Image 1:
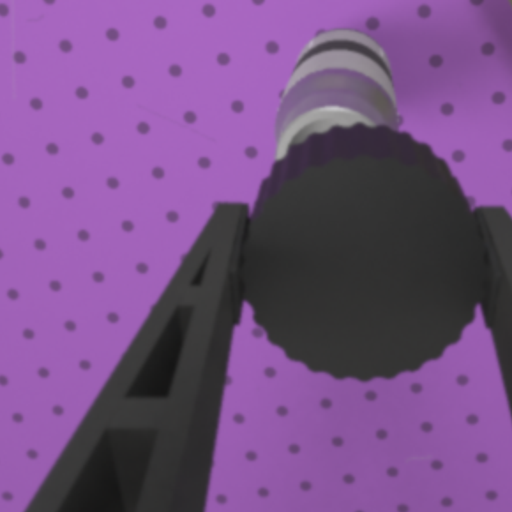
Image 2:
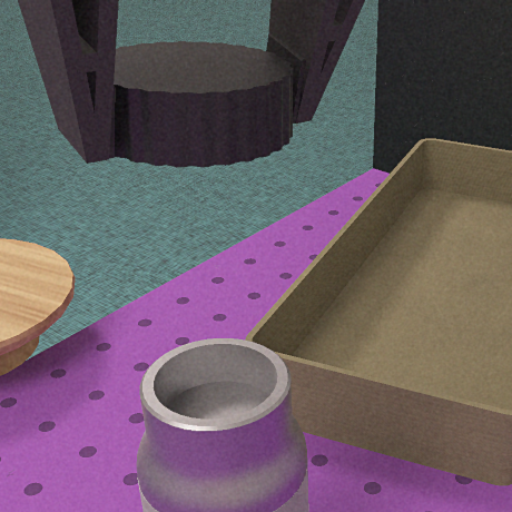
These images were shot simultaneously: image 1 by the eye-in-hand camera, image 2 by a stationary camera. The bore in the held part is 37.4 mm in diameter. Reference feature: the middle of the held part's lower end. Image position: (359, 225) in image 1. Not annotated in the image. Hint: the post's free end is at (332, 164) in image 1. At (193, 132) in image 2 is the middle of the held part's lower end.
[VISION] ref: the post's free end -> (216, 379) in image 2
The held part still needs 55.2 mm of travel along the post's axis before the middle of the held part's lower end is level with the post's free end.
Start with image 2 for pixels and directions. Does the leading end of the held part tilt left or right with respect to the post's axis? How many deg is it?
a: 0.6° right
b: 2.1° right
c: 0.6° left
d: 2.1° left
d

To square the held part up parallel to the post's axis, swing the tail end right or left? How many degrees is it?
2.1° left

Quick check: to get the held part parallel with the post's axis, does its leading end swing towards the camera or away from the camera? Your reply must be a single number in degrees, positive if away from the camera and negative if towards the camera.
2.6

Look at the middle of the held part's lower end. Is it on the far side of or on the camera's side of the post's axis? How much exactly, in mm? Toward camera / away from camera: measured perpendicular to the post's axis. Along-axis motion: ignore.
17.2 mm to the far side

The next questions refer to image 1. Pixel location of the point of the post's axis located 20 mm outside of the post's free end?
(328, 199)

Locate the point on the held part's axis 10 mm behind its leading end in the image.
(362, 255)

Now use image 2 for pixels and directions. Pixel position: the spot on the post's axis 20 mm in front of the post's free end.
(209, 309)

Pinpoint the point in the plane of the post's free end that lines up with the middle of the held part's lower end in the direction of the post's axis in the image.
(212, 338)

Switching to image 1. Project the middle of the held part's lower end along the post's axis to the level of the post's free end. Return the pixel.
(361, 117)

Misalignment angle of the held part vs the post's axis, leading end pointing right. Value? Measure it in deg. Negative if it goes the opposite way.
-3.0

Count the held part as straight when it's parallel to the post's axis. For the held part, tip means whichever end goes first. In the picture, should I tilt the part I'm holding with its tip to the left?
No

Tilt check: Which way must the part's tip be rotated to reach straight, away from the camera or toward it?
The tip must be rotated 1.5° toward the camera.

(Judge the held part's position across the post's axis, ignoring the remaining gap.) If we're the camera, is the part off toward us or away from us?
toward us

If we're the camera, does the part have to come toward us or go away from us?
away from us
